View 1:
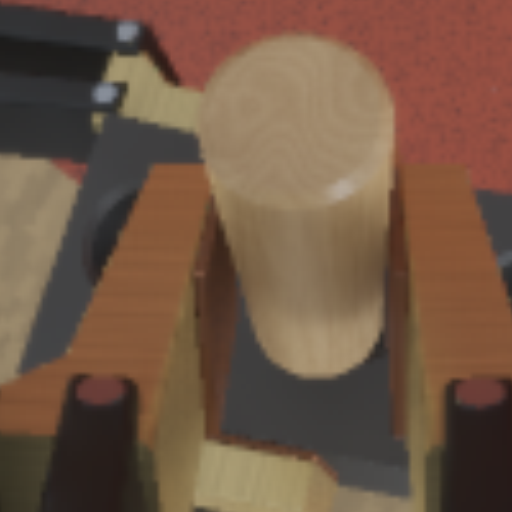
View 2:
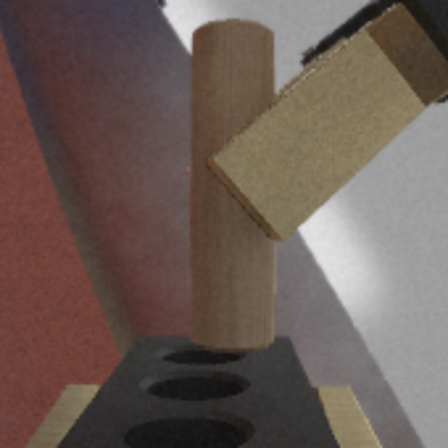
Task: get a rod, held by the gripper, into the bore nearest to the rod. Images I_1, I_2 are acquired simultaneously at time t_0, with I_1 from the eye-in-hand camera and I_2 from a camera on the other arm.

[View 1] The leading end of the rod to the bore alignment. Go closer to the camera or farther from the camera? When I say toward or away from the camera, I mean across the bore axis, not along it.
farther

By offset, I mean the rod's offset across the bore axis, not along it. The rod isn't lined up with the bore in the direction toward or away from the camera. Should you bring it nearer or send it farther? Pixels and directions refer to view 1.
Farther

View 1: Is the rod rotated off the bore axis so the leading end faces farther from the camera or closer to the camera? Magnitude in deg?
0°
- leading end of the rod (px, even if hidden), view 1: (317, 318)
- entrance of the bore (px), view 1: (345, 287)
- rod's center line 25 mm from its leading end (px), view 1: (312, 273)
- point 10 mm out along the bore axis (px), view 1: (344, 270)
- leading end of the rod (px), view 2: (232, 344)
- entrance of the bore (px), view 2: (194, 383)
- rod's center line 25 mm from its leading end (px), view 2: (232, 246)
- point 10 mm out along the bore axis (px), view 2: (194, 346)
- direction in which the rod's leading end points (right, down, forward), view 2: [0.00, 1.00, 0.04]
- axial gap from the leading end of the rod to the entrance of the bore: 11 mm
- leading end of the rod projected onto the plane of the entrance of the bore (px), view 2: (232, 386)
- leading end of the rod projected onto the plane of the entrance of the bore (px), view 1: (319, 335)
